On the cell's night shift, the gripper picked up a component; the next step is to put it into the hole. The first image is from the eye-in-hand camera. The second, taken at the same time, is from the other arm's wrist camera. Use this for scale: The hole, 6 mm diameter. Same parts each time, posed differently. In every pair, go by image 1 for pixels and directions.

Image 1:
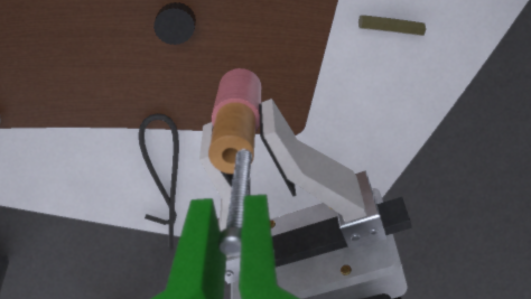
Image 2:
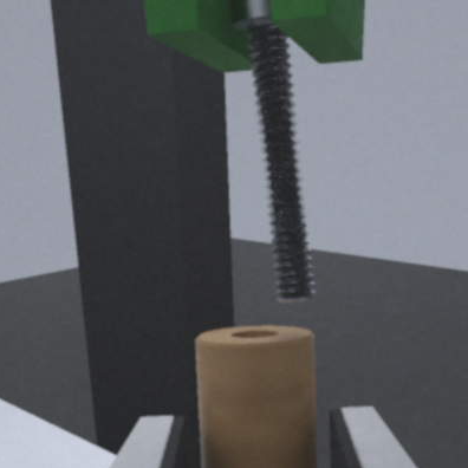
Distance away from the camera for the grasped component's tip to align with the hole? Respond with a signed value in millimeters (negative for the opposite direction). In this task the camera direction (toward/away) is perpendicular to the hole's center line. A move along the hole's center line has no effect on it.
3.6
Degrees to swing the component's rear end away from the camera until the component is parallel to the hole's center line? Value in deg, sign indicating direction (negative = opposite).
-7
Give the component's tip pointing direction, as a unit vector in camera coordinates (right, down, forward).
[0.04, -0.77, 0.63]

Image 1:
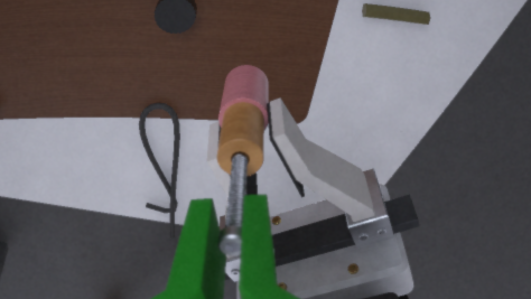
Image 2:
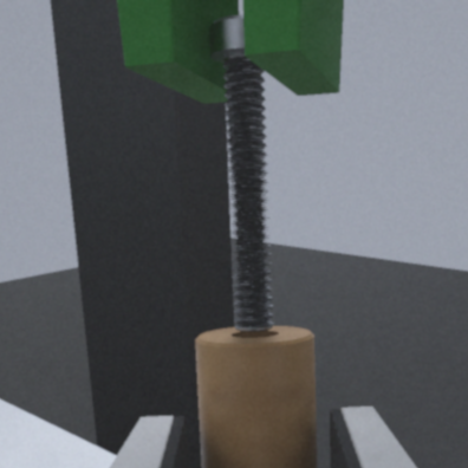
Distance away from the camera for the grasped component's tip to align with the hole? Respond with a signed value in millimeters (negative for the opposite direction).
-0.1
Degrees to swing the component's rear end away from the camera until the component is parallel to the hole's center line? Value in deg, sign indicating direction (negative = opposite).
0
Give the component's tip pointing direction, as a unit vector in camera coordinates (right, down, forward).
[0.00, -0.72, 0.69]

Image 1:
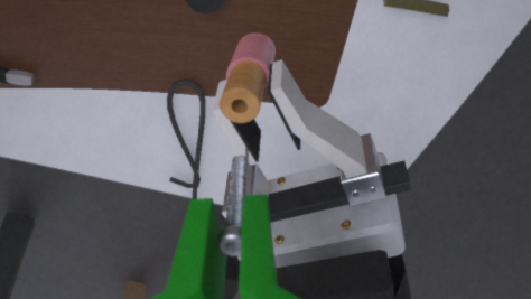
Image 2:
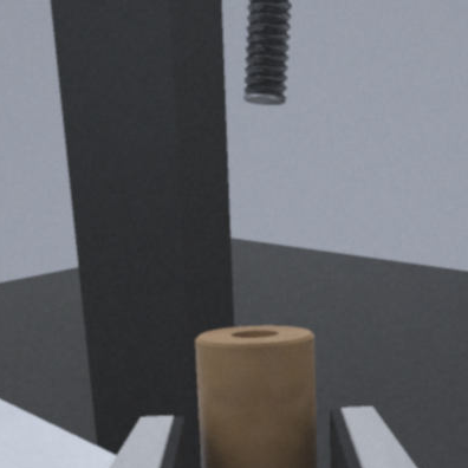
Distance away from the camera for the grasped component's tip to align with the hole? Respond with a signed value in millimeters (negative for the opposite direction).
-2.8
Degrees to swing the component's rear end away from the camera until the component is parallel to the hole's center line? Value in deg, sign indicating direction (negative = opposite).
2
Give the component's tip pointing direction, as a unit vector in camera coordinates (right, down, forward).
[0.00, -0.72, 0.69]

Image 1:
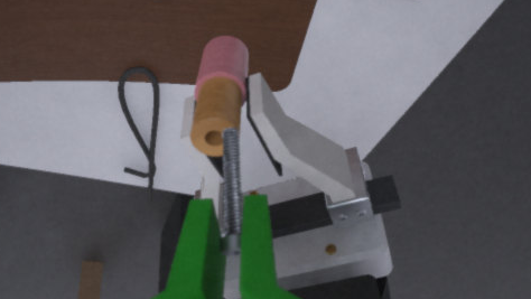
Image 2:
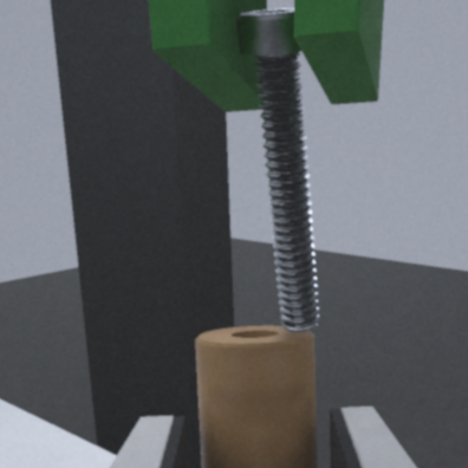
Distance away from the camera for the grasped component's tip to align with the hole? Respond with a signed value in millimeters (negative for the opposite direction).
3.9
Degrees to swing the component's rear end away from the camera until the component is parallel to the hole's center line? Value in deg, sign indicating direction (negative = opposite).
-20
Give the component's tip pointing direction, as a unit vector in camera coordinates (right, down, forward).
[-0.06, -0.95, 0.31]
